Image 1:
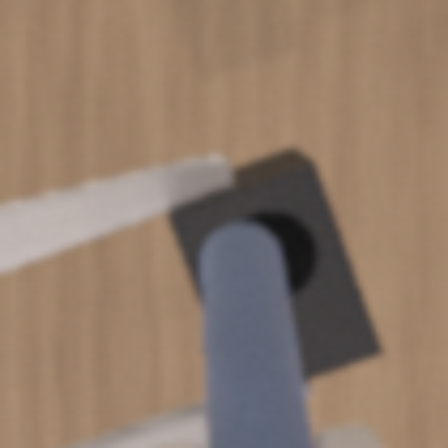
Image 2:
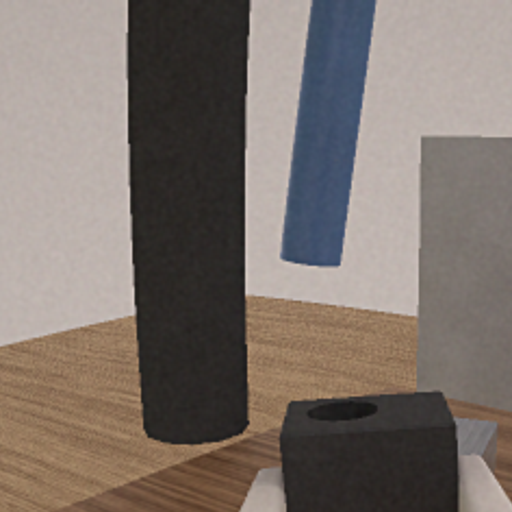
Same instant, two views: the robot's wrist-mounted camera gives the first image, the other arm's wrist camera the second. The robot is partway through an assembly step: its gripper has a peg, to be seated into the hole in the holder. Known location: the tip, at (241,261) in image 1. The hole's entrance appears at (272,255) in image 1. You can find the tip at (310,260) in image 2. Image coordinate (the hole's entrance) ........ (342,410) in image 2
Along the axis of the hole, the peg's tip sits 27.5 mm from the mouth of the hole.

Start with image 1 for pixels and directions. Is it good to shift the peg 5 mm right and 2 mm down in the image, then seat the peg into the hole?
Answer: Not yet. Tilt the peg's back end 12° up in the image, pivoting on its tip. Then make that move, and guide it straight in.
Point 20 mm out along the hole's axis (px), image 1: (276,269)
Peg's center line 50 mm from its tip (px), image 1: (257,415)
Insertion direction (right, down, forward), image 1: [0.04, -0.28, 0.96]
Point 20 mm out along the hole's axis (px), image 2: (333,300)
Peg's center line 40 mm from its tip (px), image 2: (340,25)
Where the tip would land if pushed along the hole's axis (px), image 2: (323,417)
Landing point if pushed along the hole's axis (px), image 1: (239,243)
